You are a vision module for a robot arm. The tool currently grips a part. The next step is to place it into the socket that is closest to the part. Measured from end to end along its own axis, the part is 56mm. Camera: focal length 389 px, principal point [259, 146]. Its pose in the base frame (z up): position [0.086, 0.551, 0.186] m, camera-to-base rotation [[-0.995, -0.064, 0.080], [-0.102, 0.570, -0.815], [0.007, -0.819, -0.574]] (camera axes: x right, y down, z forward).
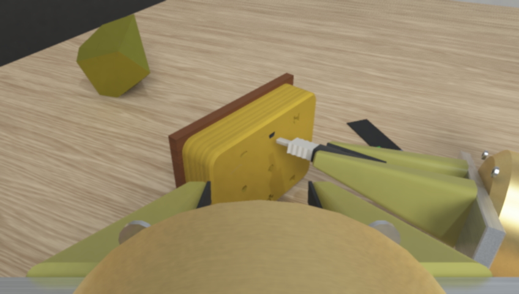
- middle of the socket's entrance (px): [271, 135]
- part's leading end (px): [278, 140]
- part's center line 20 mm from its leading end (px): [310, 151]
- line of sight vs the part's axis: 67.8°
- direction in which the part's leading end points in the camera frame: [-0.86, -0.30, 0.41]
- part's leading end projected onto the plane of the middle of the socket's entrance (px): [267, 135]

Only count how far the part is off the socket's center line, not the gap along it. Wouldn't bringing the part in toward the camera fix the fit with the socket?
No

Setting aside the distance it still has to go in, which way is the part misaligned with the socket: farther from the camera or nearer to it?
Nearer

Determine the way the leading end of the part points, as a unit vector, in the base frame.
[0.91, -0.42, 0.00]

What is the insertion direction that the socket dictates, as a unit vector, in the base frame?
[0.83, -0.56, 0.00]

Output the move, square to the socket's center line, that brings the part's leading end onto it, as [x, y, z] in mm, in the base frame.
[-2.2, -3.3, -1.7]

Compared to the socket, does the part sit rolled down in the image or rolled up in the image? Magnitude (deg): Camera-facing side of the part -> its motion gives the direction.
Hard to tell from this view: probably between 56.0° up and 5.0° up. A closer look or another angle would help.

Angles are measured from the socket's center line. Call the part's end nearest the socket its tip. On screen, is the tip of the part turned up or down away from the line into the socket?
down

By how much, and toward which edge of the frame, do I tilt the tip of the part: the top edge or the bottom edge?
5.8° toward the top edge

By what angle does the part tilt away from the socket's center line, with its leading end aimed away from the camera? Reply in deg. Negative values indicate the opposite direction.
-7.0

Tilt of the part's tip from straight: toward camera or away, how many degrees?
Toward, 7.0°

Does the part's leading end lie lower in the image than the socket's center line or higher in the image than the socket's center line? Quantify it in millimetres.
lower, 1.2 mm

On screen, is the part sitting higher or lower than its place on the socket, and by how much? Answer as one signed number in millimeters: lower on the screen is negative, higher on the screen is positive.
-1.2 mm
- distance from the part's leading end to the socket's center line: 4.3 mm
